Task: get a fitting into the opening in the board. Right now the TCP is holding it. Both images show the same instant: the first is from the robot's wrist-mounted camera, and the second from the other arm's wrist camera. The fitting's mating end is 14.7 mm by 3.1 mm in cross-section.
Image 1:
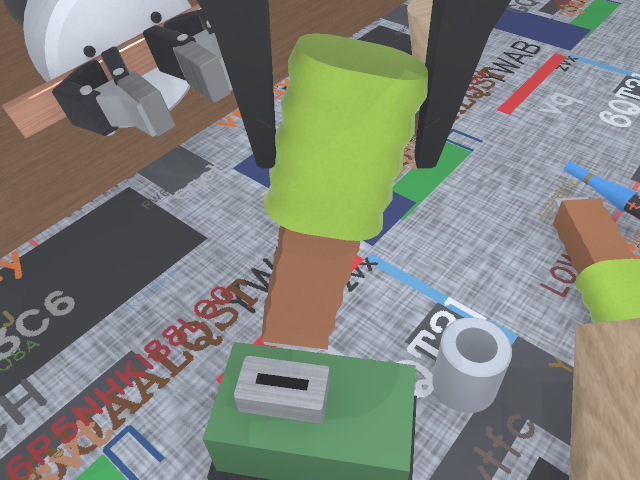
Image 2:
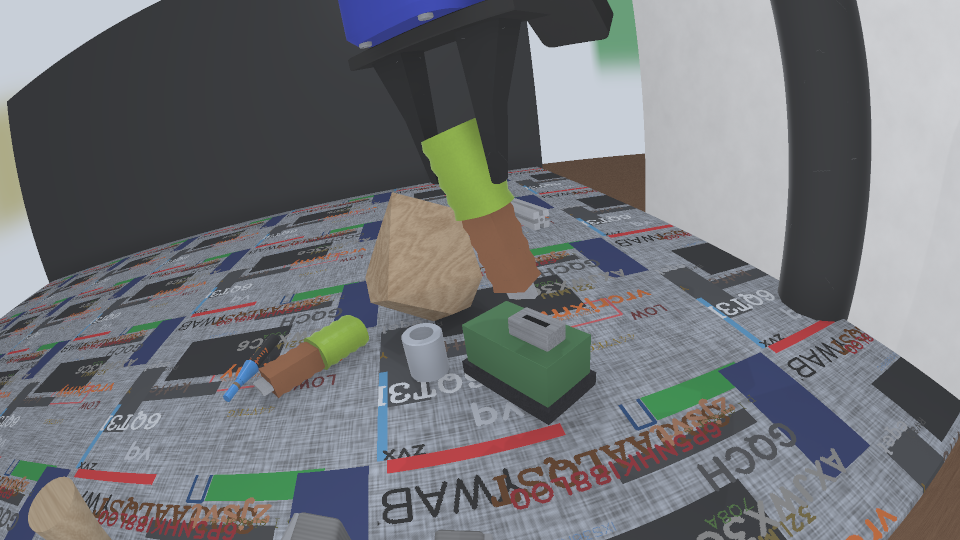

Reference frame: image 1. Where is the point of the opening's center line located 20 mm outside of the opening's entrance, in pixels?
(275, 343)
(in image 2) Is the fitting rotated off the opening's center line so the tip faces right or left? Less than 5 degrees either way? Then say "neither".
right
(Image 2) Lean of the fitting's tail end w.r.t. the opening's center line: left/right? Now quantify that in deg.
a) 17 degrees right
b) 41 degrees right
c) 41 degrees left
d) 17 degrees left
d
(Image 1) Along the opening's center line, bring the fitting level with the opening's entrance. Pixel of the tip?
(293, 369)
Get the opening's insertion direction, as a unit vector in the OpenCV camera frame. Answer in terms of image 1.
[0.03, 0.69, 0.73]
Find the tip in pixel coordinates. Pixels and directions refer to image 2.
(523, 297)
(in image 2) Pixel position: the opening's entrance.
(536, 320)
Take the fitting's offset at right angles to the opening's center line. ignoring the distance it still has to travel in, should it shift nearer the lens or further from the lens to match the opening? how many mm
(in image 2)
further from the lens, 1 mm
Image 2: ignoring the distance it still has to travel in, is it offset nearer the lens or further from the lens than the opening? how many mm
nearer the lens, 1 mm
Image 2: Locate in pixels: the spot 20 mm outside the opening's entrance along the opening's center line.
(533, 282)
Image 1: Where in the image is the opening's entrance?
(282, 381)
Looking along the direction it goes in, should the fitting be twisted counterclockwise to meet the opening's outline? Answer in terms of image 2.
No.
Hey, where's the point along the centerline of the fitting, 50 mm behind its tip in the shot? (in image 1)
(329, 188)
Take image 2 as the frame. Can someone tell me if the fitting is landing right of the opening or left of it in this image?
It's landing left of it.
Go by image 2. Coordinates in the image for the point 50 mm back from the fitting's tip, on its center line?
(478, 195)
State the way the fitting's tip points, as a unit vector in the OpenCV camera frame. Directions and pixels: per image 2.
[0.40, 0.85, 0.35]
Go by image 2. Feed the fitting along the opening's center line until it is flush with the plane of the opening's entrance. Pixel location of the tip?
(525, 323)
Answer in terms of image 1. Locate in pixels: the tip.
(290, 343)
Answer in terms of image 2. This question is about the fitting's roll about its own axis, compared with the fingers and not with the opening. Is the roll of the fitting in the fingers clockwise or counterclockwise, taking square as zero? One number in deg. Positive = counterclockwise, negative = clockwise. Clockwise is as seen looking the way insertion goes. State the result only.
1
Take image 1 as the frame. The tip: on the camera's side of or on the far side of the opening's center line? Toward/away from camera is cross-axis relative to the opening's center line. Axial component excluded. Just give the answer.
far side
